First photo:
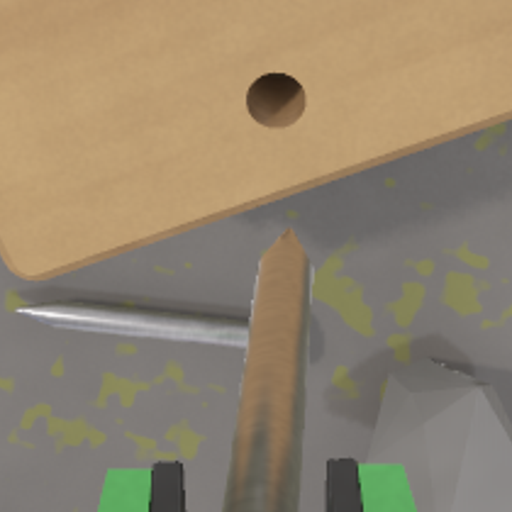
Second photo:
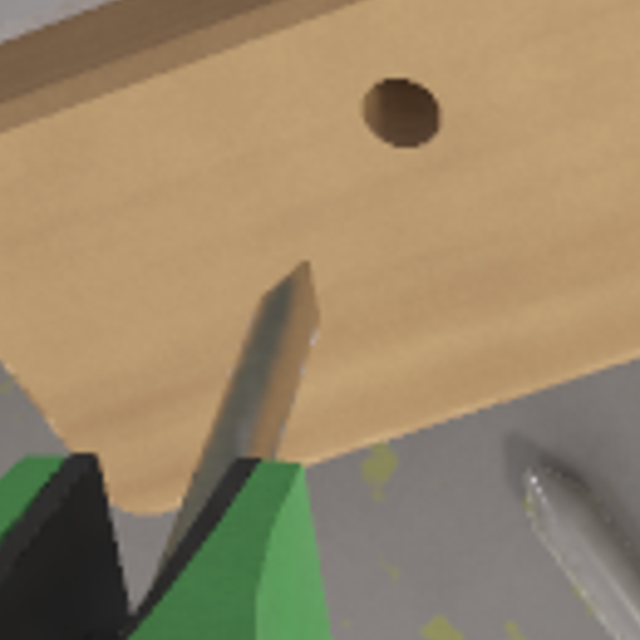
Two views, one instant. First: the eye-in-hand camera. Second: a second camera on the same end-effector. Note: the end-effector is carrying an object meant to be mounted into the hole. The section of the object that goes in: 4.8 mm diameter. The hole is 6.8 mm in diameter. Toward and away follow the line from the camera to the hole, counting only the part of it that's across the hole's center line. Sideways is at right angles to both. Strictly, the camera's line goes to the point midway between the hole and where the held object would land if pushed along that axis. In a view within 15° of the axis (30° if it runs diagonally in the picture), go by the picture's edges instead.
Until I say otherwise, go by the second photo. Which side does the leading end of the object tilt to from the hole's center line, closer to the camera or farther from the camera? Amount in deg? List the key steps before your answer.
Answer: Leading end at (305, 264)
20 mm back along its center line: (251, 417)
If it were straight, that would be at (238, 419)
The difference has a component of 6.1 px closer to the camera
At about 11.16 px/mm, that's 6.1 / 11.16 = 0.5 mm
Its tail end leans asin(0.5 / 20) = 1° that way, so its leading end points farther from the camera
=> 1° farther
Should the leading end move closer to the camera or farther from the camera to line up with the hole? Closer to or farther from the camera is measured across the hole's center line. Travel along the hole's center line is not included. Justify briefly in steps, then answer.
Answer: The second photo: leading end at (305, 264), hole at (401, 113)
The first photo: leading end at (289, 231), hole at (276, 100)
Let g be the gap along the axis, d the offset away from the second photo's camera, and s the offset to the right in the second photo
s ≈ -2.3 mm
In the second photo it looks 13.5 mm out along the axis: 0.53 g + 0.85 d + 0.01 s = 13.5
In the first photo it looks 11.9 mm out along the axis: 0.37 g - 0.84 d - 0.4 s = 11.9
Solving: g = 27.2 mm, d = -1.1 mm
=> farther
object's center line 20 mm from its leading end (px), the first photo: (276, 358)
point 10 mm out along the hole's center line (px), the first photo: (275, 136)
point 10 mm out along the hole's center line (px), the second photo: (377, 172)
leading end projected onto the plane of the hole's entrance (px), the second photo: (380, 93)
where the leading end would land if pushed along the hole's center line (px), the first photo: (289, 116)
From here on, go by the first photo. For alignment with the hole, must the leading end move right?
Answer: no
